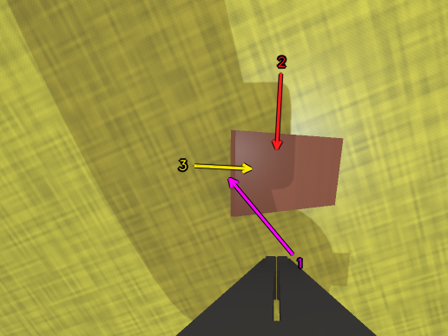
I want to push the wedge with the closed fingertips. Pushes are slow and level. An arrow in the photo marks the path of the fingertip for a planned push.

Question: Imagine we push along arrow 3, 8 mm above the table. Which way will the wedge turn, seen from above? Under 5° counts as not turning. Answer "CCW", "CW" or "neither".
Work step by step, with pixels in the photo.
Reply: The push goes from [195, 165] to [250, 168].
In the photo, it goes mostly right.
The center of mass is at [276, 171].
The push's line passes through the center of mass.
Pushing right, through the center of mass, slides it with almost no turn.
Answer: neither
